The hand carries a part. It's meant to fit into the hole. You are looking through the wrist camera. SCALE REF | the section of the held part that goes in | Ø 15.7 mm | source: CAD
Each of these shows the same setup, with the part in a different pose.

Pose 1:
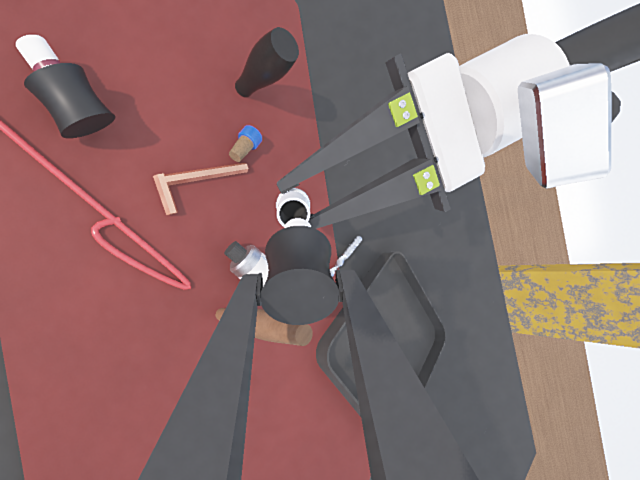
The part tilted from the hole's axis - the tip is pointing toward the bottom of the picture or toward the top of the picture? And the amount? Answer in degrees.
16 degrees up

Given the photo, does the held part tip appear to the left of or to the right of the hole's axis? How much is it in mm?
2 mm right

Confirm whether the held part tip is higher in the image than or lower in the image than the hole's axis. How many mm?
1 mm lower

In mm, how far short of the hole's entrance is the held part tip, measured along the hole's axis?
Unclear from nearly end-on: roughly 12 to 34 mm. A side view would help.

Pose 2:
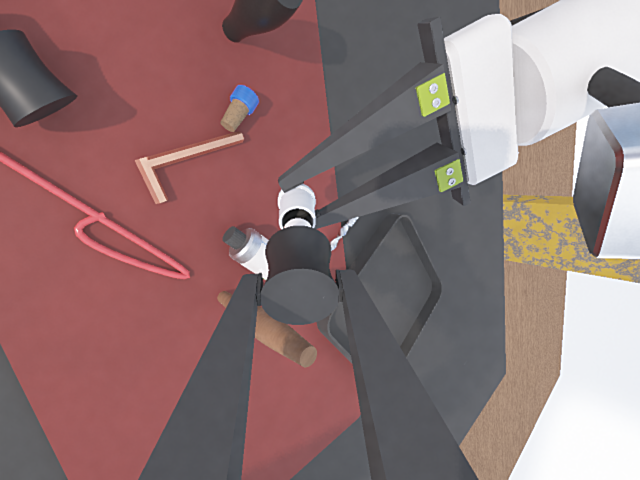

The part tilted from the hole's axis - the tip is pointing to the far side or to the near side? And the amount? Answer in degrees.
0 degrees

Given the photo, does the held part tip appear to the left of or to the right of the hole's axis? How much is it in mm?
0 mm

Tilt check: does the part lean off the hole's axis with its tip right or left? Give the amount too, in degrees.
0 degrees

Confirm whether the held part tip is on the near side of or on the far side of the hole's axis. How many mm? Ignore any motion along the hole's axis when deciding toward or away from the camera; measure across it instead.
0 mm
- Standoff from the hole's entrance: 8 mm

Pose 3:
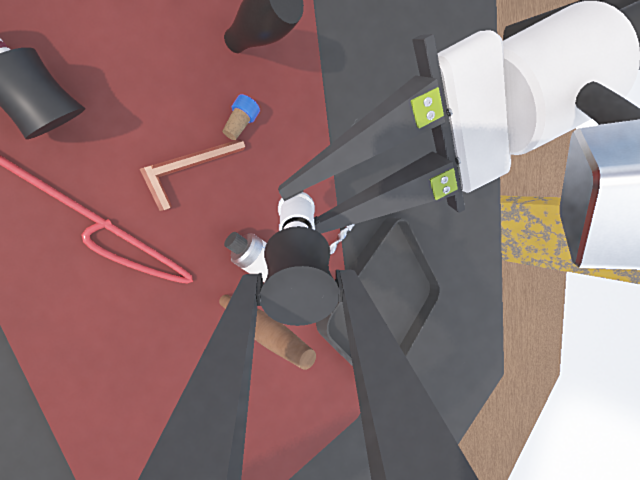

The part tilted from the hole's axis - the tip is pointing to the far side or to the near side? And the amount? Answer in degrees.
3 degrees to the far side

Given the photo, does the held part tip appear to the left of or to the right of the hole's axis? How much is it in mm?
1 mm left

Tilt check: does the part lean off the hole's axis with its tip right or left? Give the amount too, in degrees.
1 degree left

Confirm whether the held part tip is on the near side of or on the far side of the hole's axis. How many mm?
5 mm to the near side
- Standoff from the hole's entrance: 11 mm

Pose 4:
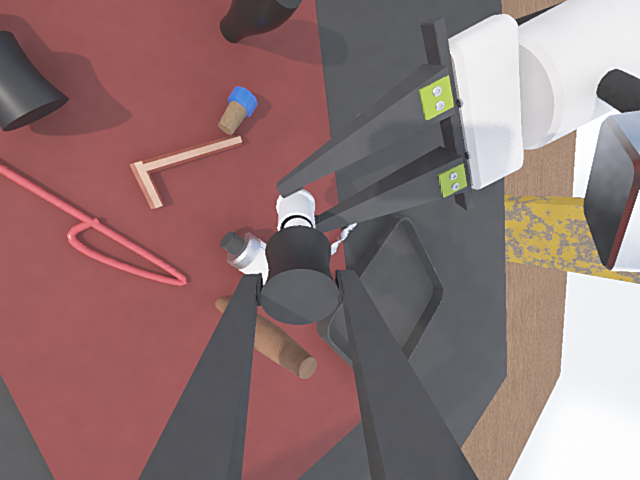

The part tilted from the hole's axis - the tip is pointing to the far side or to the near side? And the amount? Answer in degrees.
0 degrees

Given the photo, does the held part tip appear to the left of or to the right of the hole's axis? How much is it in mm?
1 mm right

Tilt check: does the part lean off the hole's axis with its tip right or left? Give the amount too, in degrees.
0 degrees

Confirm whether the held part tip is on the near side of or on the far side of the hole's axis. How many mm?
0 mm
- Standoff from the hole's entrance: 1 mm

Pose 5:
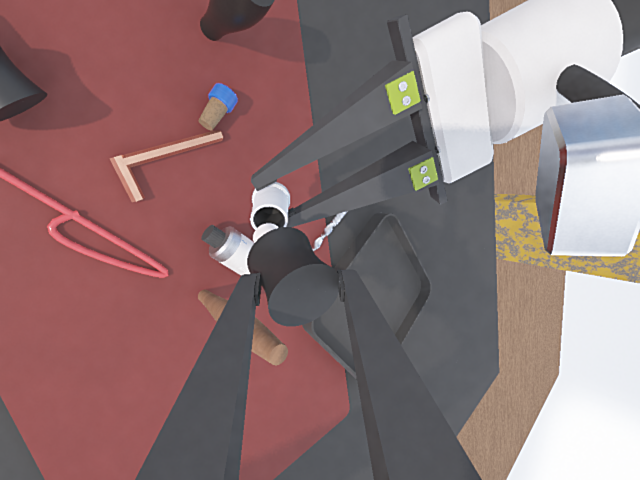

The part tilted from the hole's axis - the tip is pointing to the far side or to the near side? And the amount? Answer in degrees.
6 degrees to the far side

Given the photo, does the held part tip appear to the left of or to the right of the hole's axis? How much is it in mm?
1 mm left

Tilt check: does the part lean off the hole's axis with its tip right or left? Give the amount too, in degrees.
21 degrees left

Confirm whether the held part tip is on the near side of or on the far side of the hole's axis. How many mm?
2 mm to the far side
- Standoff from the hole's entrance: 13 mm

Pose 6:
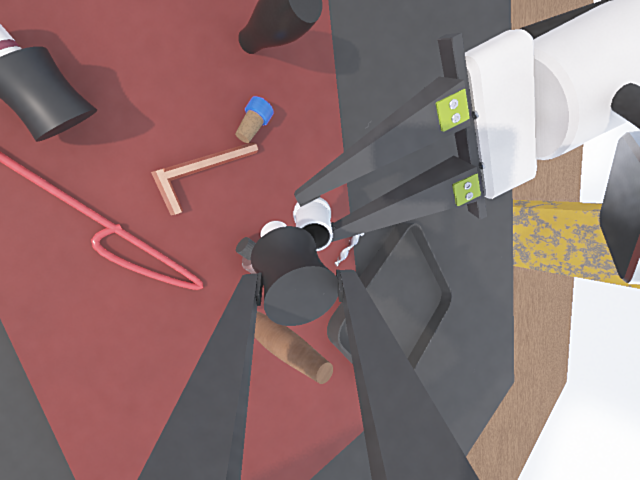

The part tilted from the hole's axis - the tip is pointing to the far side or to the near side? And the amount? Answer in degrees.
1 degree to the far side

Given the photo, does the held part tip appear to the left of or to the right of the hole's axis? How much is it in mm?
23 mm left

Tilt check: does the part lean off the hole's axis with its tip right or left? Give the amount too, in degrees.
16 degrees left

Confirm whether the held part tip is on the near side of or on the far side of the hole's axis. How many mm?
5 mm to the near side
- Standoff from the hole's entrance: 3 mm

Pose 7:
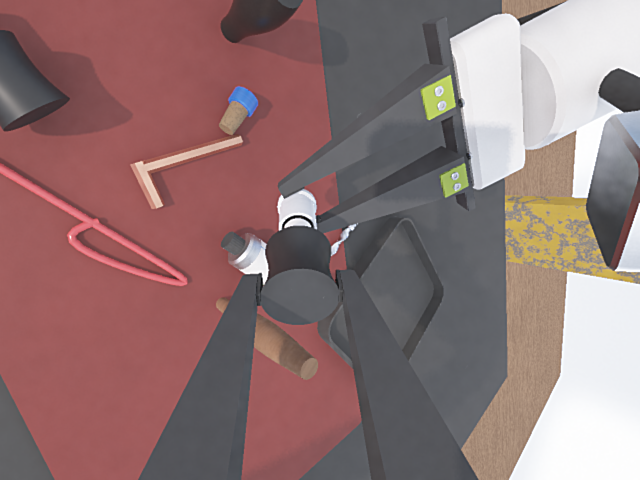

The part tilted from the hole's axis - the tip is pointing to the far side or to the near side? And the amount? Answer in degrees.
0 degrees

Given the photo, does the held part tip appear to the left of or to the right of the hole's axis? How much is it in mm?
0 mm

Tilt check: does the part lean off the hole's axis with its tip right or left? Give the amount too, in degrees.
0 degrees

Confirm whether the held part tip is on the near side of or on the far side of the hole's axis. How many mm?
0 mm
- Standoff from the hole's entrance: 0 mm

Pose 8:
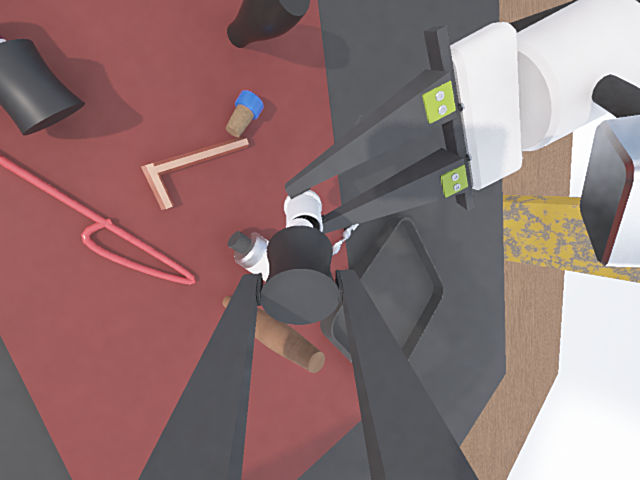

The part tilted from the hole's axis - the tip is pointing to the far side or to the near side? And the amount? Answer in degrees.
0 degrees

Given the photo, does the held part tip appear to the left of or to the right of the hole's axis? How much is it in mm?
3 mm left

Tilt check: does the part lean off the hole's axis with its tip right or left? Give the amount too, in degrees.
1 degree right

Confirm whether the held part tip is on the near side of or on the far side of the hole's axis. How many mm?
4 mm to the near side
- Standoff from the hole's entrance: 6 mm
